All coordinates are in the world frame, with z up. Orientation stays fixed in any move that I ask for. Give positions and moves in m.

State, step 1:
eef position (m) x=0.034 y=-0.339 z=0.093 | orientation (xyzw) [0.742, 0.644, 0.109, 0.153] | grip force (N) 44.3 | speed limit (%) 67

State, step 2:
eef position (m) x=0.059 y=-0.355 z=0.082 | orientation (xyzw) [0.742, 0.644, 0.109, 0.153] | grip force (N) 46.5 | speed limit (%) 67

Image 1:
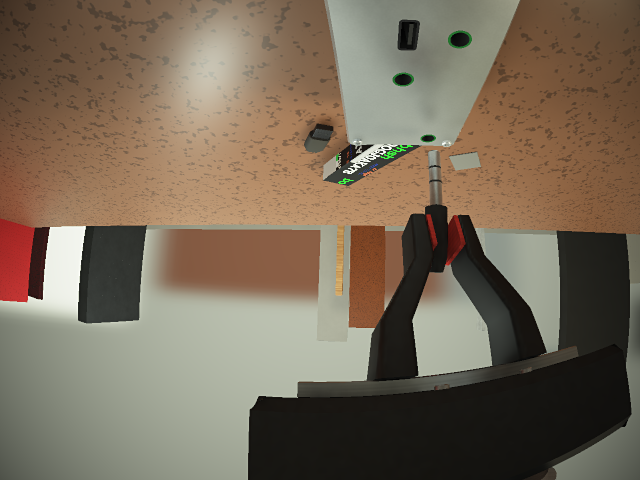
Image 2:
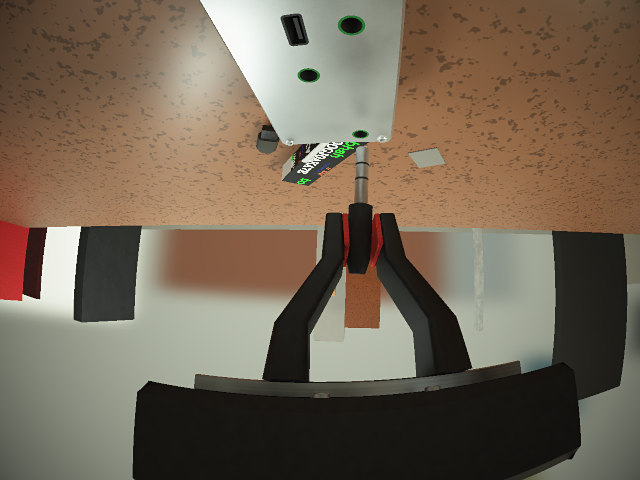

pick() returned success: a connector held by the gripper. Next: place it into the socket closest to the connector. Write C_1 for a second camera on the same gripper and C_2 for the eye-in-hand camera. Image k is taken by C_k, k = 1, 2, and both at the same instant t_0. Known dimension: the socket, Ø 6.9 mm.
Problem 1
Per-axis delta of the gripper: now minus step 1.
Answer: x=0.025 y=-0.016 z=-0.011

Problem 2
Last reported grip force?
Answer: 46.5 N
